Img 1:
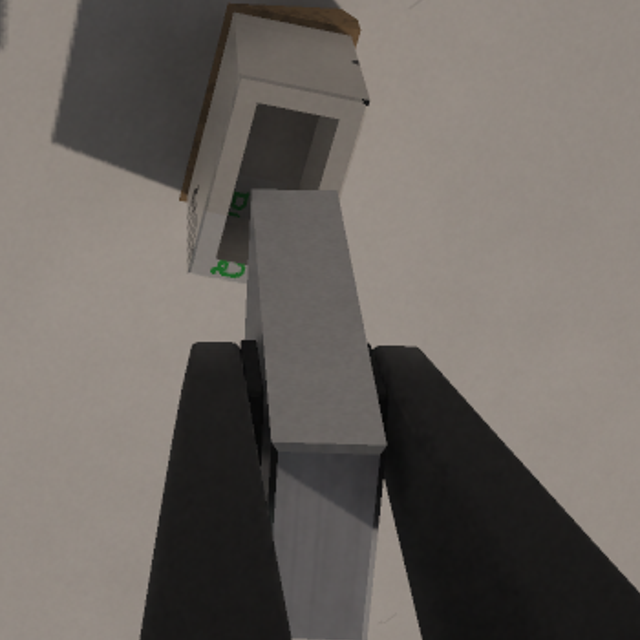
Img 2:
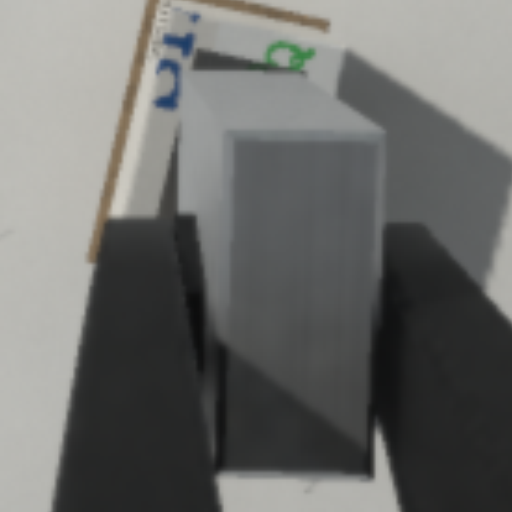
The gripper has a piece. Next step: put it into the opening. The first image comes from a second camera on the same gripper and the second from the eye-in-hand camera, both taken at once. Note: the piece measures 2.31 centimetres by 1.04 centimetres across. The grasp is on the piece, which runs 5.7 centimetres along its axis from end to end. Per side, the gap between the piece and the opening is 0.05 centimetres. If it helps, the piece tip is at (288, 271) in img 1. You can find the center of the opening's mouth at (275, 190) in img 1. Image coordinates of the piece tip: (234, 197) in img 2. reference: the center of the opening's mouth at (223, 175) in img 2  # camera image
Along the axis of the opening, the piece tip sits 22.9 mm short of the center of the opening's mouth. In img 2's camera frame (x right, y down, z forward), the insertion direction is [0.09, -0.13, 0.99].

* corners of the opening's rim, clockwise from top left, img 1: (257, 102), (339, 119), (293, 274), (215, 258)
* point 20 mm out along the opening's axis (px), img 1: (283, 253)
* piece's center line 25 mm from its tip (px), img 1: (300, 374)
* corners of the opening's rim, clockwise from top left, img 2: (196, 47), (307, 72), (251, 302), (142, 277)
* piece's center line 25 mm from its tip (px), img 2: (258, 237)
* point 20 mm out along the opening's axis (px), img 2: (238, 204)
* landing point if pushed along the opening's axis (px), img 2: (218, 165)
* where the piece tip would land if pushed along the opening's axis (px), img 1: (279, 197)

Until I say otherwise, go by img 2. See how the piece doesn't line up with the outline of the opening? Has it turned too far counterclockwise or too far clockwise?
counterclockwise

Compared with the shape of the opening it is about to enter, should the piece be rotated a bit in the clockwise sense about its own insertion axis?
Yes

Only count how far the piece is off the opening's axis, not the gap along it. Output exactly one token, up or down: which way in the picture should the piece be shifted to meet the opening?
down

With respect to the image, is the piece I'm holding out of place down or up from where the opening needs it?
up

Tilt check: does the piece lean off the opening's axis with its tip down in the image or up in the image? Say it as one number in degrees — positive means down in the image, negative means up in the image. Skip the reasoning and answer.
1

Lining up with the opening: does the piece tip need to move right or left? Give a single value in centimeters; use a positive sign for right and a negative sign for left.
0.06

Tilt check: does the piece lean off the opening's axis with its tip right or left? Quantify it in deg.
0 deg

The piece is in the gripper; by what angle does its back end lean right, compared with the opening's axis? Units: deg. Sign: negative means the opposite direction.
0
